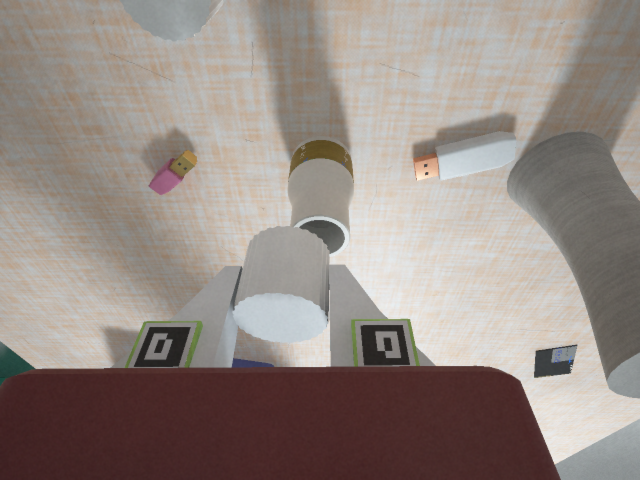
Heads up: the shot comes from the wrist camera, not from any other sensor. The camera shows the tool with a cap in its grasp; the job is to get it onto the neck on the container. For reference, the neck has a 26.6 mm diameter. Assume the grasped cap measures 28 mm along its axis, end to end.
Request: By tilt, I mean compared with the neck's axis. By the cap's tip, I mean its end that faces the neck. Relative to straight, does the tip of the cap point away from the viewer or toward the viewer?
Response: toward
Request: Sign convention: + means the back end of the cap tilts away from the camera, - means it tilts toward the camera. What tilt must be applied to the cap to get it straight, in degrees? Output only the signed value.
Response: -2
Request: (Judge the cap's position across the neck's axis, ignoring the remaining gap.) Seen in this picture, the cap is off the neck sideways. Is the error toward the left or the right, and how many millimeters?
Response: Toward the left, 12.0 mm
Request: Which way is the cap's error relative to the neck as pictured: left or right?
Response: Left
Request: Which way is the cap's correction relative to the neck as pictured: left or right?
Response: Right
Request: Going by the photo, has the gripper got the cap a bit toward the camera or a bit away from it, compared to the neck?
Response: A bit toward the camera, 7.1 mm.
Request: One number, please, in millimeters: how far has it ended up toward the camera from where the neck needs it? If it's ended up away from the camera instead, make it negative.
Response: +7.1 mm
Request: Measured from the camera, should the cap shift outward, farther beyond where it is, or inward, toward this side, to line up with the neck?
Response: Outward
